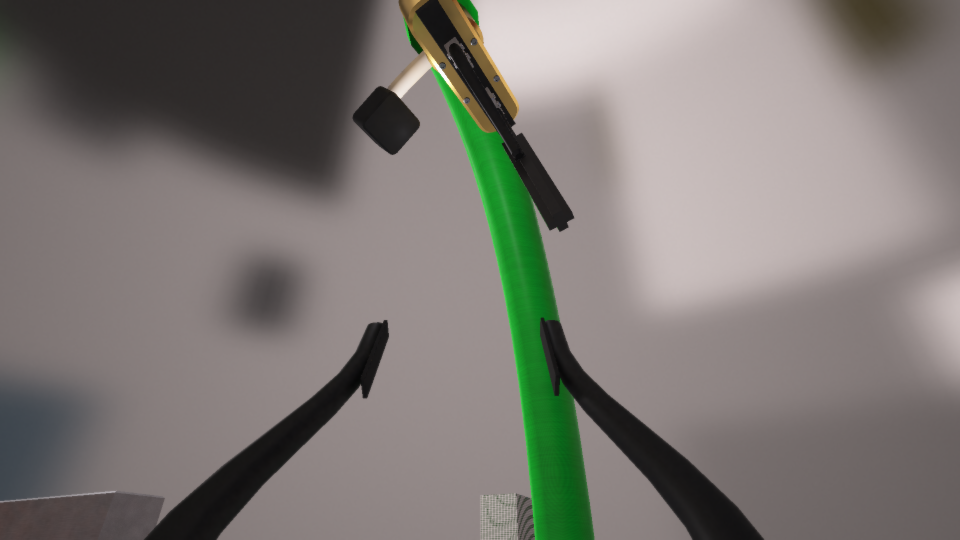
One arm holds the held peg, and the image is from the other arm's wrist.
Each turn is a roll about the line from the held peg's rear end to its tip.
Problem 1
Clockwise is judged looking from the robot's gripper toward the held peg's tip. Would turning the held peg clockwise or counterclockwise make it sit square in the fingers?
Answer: Clockwise
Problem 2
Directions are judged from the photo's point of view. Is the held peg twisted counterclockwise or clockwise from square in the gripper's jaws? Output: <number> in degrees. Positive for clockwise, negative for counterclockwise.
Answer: 8
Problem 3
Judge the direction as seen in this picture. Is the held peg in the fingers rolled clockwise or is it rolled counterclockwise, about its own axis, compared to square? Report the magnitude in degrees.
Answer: 8 degrees clockwise
